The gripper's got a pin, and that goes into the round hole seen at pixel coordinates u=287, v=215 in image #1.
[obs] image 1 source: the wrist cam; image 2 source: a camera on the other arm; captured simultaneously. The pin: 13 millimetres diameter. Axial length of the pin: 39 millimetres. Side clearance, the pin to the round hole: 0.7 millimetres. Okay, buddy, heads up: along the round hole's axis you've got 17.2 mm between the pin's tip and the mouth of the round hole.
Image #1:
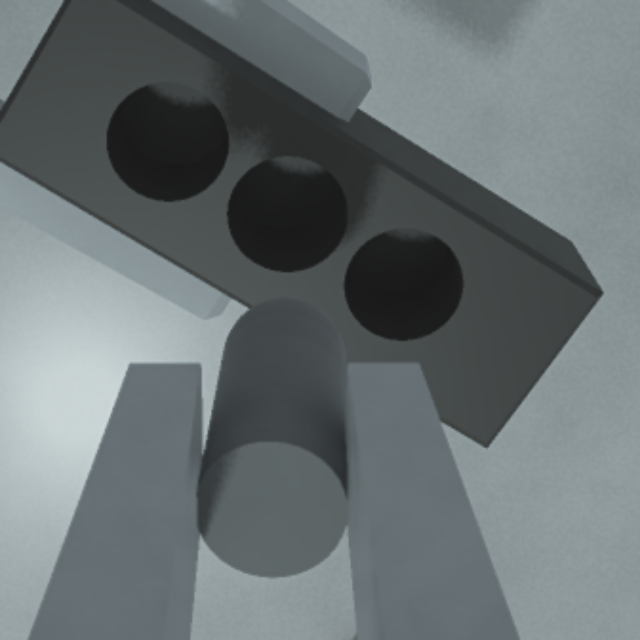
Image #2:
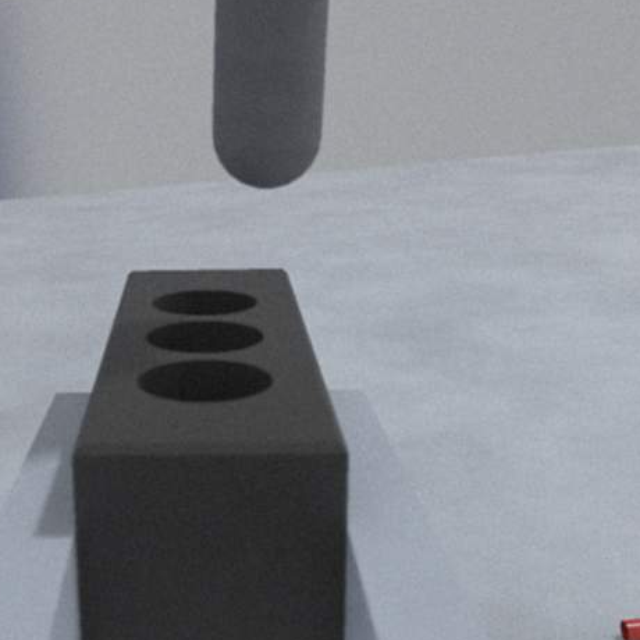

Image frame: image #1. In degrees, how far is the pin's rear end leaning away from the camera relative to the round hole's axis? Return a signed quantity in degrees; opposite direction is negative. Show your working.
If it were straight, the pin would be seen about 22° from end-on
It's seen about 23° from end-on
Its rear end leans 23 - 22 = 1° further from the camera, so its tip points nearer to the camera
Answer: 1
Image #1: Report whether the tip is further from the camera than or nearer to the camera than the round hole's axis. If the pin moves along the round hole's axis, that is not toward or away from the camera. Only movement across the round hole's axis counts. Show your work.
Image #1: tip at (286, 336), round hole at (287, 215)
Image #2: tip at (264, 187), round hole at (204, 336)
Let g be the gap along the axis, d the offset away from image #1's camera, and s the offset to the right in image #1
s ≈ -0.4 mm
In image #1 it looks 13.3 mm out along the axis: 0.29 g + 0.96 d = 13.3
In image #2 it looks 17.8 mm out along the axis: 0.96 g + 0.15 d + 0.23 s = 17.8
Solving: g = 17.3 mm, d = 8.6 mm
Answer: Further
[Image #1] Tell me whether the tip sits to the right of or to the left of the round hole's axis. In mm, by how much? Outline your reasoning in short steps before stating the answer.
Tip at (286, 336), round hole at (287, 215)
Gap along the axis ≈ 17.2 mm
Pushed straight in, it lands at (285, 283)
Its miss has a component of 3.6 px to the left
Scale that way ≈ 8.36 px/mm
Offset = 3.6 / 8.36 = 0.4 mm
Answer: Left, 0.4 mm
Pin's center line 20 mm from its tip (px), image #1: (279, 415)
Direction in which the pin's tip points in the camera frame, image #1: [0.06, -0.34, 0.94]
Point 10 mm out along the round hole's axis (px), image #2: (203, 254)
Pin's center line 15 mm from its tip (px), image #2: (269, 59)
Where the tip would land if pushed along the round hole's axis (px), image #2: (264, 325)
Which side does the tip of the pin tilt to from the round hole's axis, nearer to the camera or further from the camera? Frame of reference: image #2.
Further
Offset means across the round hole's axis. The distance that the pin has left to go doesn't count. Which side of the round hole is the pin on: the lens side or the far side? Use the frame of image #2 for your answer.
the far side
